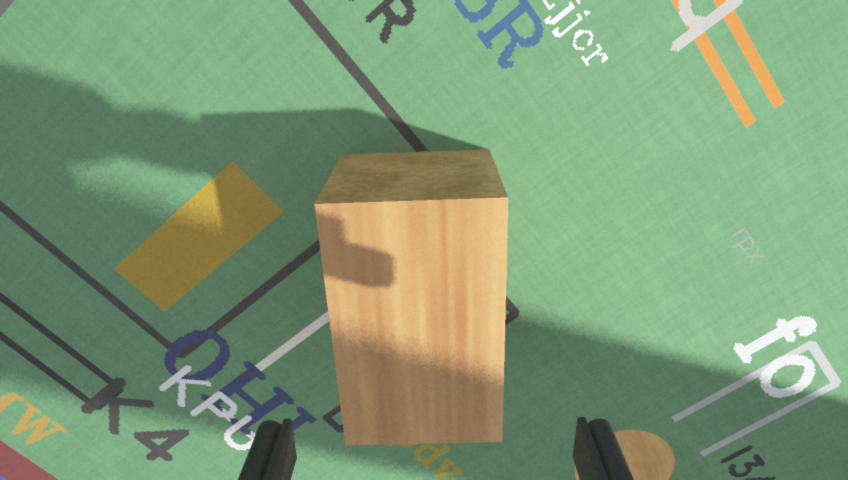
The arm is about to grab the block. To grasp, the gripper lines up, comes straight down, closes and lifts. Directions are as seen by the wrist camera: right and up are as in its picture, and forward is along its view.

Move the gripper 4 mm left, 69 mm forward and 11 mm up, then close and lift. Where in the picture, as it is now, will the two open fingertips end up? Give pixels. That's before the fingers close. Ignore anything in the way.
(330, 330) and (506, 328)

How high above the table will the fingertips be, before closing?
32 mm

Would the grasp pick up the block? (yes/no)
yes

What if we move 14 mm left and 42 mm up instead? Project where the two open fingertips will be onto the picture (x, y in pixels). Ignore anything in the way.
(230, 240) and (509, 237)
